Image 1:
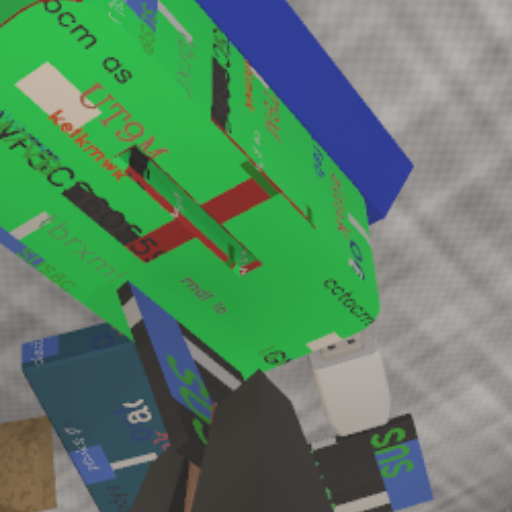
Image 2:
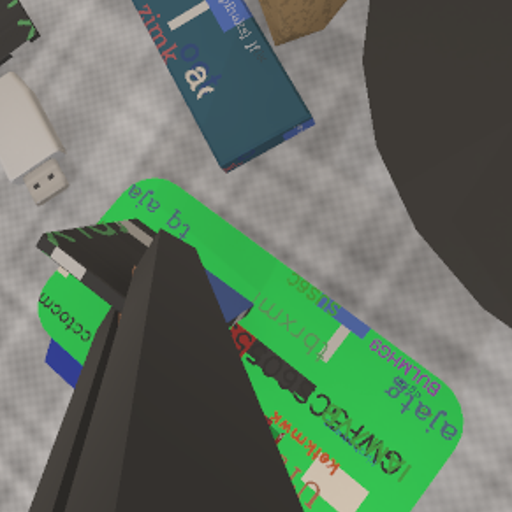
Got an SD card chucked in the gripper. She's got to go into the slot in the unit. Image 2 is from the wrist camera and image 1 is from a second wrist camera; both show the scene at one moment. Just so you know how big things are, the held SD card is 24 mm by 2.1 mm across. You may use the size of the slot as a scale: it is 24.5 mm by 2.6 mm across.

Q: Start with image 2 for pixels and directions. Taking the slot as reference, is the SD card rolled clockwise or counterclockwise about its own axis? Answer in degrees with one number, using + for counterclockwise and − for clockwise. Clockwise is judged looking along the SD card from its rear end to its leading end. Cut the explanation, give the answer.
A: 1.3
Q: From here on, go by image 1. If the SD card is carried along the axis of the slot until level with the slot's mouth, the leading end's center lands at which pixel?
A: [182, 311]
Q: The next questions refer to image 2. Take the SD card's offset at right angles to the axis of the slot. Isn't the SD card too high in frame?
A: Yes
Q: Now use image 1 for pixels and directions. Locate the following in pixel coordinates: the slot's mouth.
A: [191, 215]
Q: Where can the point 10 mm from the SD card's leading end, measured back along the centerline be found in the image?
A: [200, 375]
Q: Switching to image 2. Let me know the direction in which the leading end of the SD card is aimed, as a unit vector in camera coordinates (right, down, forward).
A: [0.37, 0.00, 0.93]
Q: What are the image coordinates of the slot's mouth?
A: [212, 387]
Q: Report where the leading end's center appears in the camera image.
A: [191, 265]
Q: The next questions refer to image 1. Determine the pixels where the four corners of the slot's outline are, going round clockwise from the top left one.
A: [118, 160], [134, 149], [256, 263], [240, 271]
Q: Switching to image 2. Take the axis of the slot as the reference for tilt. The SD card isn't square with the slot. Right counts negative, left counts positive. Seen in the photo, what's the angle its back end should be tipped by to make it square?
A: -11.7°
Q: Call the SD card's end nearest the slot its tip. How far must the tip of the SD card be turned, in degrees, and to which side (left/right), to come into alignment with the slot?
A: 11.7 degrees, left
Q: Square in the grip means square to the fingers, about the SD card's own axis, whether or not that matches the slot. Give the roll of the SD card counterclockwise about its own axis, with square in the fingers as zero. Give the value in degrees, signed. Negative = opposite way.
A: 0.0
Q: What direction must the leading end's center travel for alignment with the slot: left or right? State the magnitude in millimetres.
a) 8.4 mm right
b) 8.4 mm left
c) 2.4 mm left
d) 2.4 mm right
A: d
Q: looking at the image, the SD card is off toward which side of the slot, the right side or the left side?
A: the left side
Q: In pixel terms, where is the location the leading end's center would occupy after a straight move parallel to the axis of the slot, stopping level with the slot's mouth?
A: [194, 270]
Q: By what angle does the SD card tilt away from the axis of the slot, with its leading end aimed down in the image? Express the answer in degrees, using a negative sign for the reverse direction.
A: -20.1
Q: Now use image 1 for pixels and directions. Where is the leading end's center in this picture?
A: [181, 332]
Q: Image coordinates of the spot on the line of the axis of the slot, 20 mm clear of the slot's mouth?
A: [188, 344]
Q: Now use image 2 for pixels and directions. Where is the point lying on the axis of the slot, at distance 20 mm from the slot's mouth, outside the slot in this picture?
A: [195, 371]
